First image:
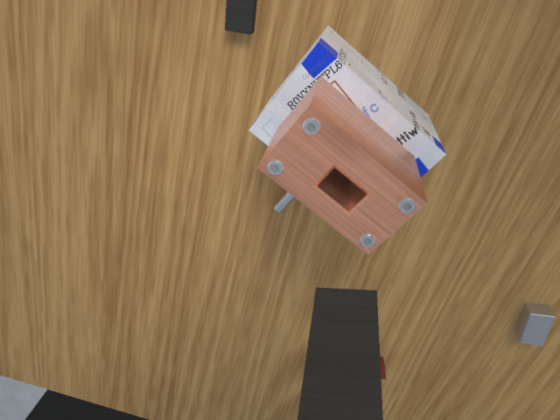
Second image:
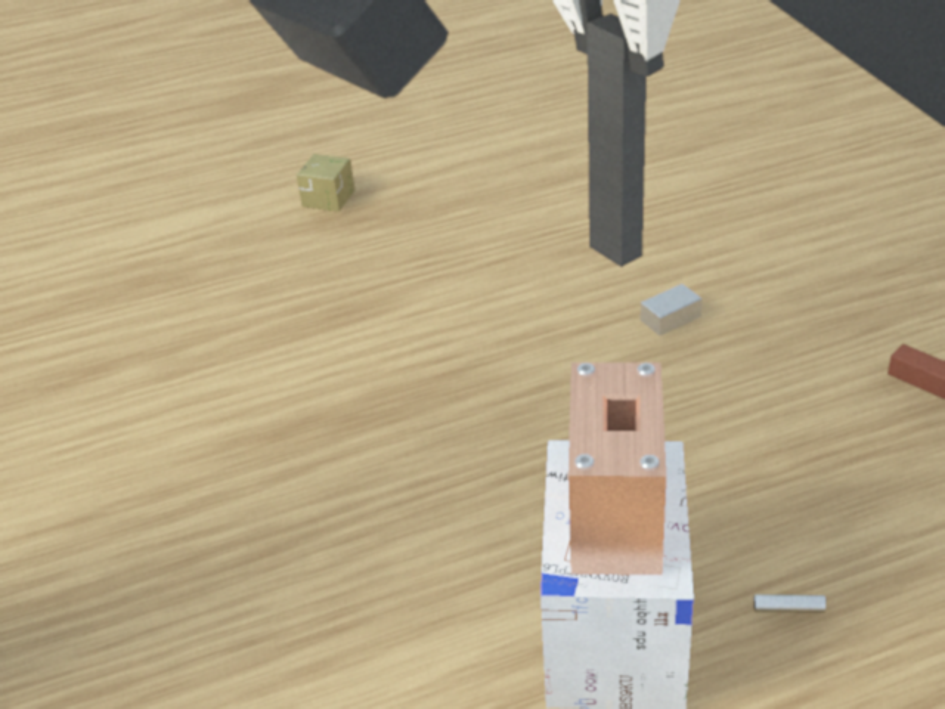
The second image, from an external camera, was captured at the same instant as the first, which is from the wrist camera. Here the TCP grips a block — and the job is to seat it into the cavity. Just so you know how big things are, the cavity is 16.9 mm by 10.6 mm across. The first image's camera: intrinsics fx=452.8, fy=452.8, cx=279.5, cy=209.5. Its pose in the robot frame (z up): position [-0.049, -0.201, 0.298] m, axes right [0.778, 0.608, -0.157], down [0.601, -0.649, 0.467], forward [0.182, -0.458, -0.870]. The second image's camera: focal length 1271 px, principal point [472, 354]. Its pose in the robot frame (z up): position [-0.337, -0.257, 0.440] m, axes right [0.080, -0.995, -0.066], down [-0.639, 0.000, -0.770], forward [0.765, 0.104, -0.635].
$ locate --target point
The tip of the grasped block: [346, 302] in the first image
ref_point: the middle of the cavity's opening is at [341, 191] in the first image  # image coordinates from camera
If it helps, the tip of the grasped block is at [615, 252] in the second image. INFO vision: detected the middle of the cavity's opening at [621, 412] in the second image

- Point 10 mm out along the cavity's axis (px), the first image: [340, 203]
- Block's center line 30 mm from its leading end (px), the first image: [341, 397]
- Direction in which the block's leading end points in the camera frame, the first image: [0.16, -0.47, 0.87]
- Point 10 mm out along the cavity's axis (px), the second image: [622, 391]
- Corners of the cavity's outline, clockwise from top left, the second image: [606, 396], [636, 396], [637, 428], [606, 428]
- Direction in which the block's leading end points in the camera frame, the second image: [0.07, 0.77, 0.64]
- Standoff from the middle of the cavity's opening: 67.2 mm
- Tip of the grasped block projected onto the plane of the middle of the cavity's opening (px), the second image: [614, 407]
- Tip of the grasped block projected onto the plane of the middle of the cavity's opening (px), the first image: [351, 191]
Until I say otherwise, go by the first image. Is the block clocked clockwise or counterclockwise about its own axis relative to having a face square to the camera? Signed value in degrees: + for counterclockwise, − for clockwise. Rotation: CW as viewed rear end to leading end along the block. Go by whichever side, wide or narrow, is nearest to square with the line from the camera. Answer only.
2
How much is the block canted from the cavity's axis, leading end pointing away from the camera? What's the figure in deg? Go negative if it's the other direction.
0
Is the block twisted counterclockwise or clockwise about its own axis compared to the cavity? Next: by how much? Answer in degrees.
Counterclockwise, 42°
